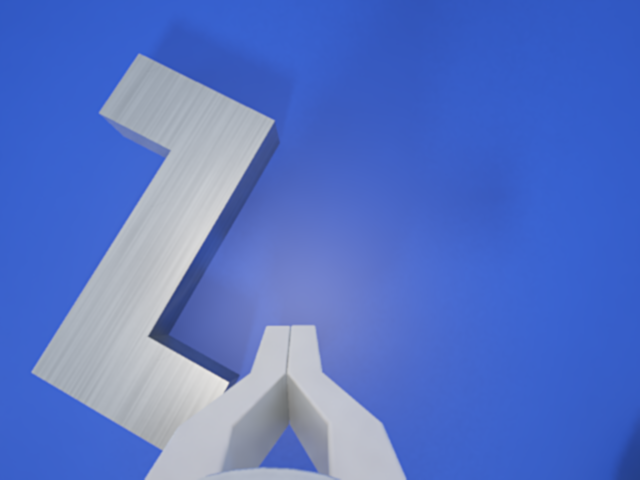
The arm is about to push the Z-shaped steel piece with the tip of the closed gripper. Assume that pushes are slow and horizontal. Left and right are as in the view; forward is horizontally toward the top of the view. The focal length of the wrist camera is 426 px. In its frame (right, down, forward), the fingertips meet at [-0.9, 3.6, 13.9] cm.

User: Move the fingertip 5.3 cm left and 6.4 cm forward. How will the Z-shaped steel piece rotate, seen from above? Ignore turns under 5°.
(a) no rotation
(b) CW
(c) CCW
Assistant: c
